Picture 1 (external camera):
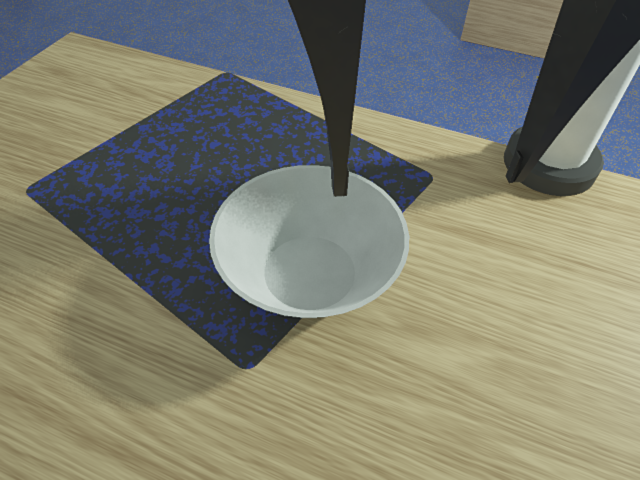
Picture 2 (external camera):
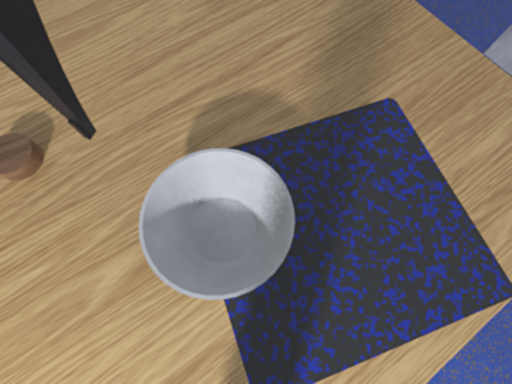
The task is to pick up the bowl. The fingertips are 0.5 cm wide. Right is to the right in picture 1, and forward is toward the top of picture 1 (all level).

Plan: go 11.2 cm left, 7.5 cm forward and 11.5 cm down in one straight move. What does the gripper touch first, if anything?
Nothing
